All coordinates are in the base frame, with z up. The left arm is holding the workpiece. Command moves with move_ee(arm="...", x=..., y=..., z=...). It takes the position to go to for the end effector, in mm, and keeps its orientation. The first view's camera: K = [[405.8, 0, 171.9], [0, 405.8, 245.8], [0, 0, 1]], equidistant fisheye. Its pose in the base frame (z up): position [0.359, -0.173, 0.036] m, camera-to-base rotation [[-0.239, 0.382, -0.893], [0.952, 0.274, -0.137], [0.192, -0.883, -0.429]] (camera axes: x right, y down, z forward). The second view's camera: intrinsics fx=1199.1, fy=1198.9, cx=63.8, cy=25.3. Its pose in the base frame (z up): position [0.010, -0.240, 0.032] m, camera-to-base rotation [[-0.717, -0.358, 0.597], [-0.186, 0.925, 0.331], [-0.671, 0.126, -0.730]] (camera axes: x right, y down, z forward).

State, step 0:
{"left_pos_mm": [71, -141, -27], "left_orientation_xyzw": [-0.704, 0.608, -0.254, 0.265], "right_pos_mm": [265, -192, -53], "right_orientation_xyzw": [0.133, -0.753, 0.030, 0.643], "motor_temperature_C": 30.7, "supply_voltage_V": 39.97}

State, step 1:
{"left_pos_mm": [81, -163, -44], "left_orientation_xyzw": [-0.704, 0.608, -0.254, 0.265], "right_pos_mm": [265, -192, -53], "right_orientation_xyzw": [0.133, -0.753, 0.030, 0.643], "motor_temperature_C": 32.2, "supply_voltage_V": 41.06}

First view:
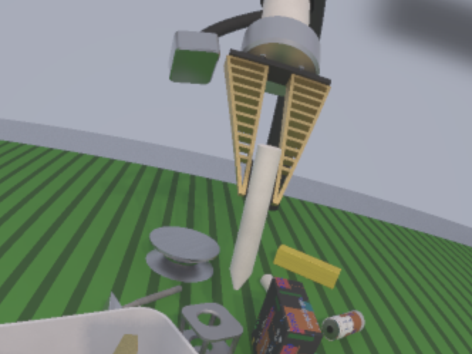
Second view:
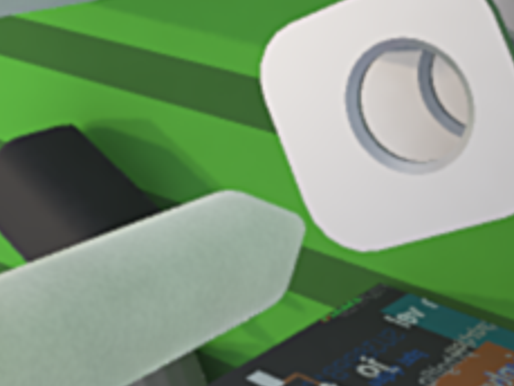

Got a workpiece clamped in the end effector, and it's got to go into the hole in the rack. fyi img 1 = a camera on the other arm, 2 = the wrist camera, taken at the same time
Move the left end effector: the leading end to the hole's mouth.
move_ee(arm="left", x=82, y=-176, z=-76)
